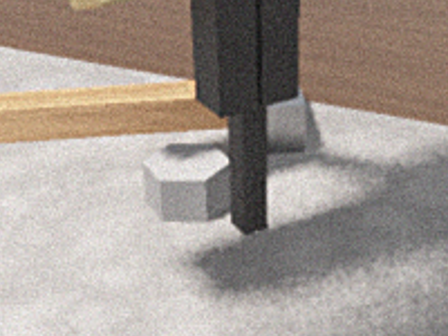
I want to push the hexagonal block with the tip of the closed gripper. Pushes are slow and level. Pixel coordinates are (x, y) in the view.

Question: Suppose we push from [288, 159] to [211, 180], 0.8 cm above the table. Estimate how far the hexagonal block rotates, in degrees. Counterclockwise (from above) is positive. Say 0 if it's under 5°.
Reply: 0
